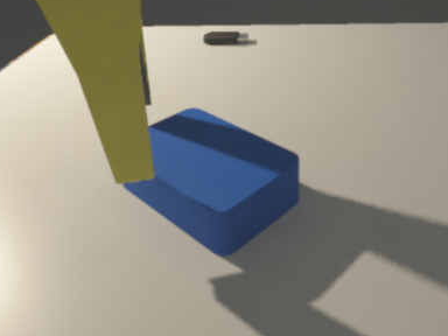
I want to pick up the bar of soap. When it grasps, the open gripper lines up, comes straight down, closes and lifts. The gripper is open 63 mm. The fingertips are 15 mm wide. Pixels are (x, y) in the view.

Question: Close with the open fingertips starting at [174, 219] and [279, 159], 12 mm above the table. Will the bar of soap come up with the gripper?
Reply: Yes
